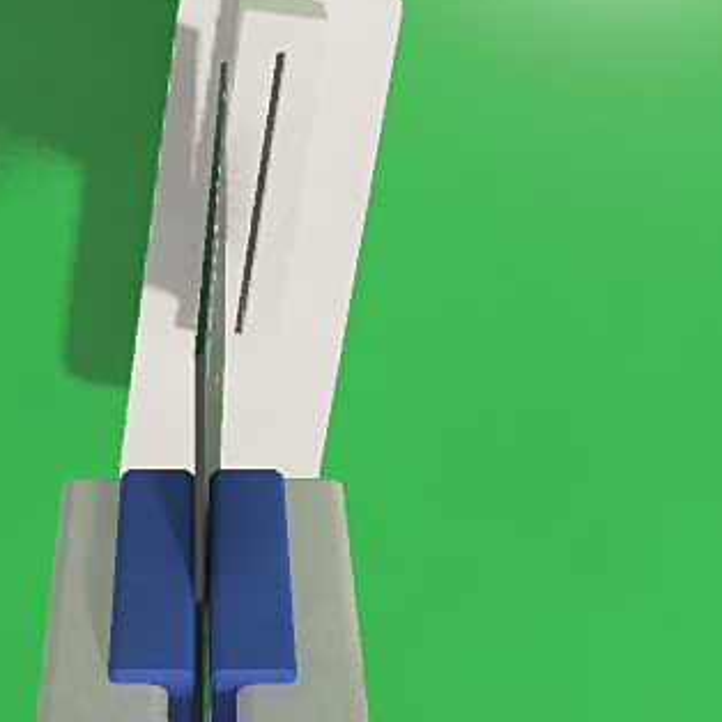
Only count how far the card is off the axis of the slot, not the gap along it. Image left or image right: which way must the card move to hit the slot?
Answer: Image right

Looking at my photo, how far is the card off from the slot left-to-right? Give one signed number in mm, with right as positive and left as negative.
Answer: -6.2 mm

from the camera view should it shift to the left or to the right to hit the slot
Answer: to the right

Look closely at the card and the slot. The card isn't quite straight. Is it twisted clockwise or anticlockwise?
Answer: anticlockwise

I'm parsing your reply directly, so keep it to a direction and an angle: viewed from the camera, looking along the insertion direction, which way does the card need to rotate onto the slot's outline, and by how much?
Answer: clockwise 7°

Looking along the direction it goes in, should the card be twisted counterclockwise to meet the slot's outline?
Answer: No.

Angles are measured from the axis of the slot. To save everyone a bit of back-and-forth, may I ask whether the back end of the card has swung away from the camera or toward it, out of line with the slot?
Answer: Toward

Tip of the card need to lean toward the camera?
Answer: Yes

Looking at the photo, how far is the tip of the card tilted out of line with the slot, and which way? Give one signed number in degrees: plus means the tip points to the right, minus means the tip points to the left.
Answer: 2°

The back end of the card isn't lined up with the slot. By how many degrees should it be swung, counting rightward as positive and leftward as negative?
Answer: +2°
